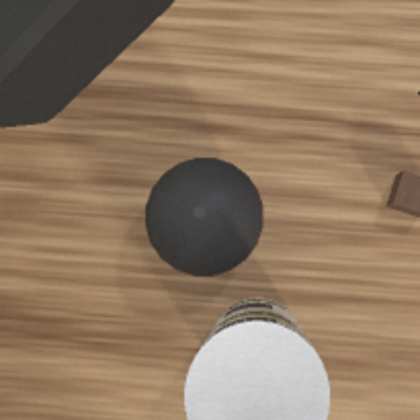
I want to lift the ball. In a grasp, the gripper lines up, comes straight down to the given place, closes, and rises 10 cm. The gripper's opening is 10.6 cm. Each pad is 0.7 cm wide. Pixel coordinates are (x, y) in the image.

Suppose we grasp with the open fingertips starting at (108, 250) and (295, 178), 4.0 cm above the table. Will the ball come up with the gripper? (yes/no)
yes
